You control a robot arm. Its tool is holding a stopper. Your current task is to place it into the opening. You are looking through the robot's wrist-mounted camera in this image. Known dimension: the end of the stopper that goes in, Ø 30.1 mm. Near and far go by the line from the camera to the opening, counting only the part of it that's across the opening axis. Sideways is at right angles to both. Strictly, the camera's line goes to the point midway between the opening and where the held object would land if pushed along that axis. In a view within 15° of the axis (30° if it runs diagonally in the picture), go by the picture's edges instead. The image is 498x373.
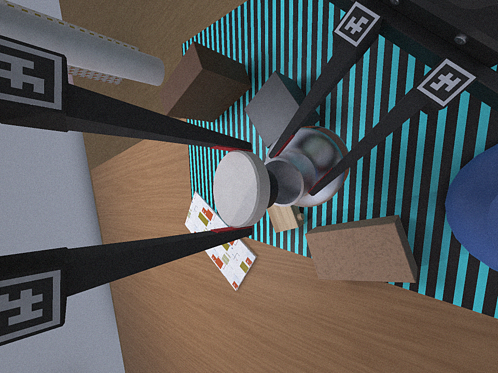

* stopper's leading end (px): x=263, y=188
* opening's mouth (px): x=279, y=183
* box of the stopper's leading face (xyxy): [250, 168, 278, 208]
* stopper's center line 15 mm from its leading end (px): x=244, y=188
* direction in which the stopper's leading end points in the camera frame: [0.77, 0.00, 0.64]
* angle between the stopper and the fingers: 0°
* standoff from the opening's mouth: 16.3 mm
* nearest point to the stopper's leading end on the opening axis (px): x=267, y=190
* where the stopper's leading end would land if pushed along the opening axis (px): x=275, y=181

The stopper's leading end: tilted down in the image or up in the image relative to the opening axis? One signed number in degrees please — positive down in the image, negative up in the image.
+22

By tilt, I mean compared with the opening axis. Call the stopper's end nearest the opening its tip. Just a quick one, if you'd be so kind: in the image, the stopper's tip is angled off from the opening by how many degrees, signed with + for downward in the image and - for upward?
+22°

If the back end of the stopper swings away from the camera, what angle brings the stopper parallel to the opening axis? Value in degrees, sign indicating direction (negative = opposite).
-5
